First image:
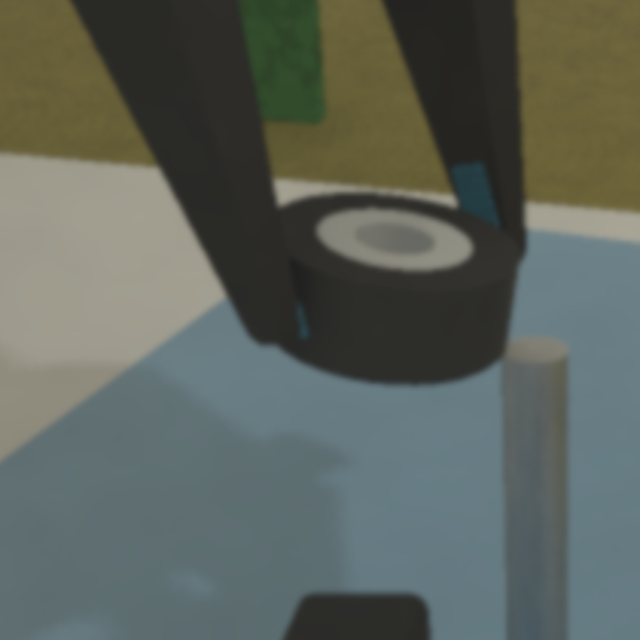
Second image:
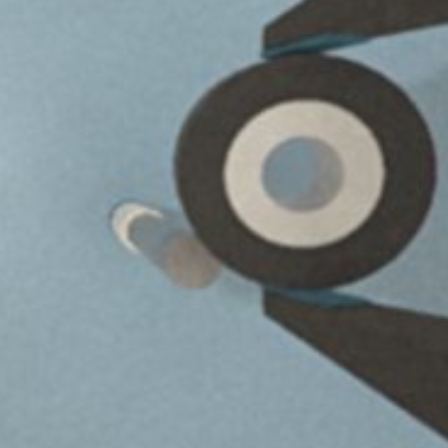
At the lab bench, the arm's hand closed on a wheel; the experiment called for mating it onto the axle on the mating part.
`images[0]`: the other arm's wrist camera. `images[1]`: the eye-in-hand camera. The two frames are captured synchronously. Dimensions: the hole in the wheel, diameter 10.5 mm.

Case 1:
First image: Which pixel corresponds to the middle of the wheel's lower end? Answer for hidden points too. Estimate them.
[384, 332]
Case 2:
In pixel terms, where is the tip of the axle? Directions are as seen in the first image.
[535, 349]
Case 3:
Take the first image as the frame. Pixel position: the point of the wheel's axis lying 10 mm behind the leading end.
[392, 263]
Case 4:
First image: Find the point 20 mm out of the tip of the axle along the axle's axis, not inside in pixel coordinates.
[534, 209]
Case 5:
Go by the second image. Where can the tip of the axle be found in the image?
[193, 262]
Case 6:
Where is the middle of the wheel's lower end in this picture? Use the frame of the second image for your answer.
[281, 165]
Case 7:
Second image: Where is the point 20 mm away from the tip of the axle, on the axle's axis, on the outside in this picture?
[225, 282]
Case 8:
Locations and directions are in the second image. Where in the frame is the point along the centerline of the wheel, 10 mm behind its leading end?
[296, 172]
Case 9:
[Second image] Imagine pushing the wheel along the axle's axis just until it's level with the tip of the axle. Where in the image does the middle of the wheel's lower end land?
[274, 165]
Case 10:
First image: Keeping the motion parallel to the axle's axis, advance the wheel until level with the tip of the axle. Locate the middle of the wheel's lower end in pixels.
[385, 355]
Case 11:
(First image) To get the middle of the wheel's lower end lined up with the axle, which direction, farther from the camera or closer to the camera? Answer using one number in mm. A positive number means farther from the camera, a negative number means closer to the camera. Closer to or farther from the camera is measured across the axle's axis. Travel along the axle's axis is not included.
0.8
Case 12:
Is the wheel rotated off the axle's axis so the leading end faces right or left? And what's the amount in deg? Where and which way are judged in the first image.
left, 9°
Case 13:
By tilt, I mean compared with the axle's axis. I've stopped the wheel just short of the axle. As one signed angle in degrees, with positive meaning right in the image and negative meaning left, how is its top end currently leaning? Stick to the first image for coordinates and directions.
9°
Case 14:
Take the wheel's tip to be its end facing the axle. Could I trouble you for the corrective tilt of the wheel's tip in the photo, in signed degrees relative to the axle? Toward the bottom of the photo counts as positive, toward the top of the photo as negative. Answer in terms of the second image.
+5°
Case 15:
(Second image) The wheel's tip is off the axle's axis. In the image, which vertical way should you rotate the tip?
Down
